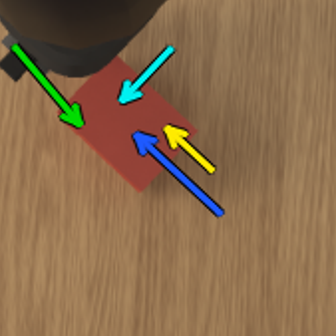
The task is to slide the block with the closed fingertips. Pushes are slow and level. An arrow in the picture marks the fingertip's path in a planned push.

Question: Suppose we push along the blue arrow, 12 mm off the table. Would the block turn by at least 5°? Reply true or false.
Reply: false
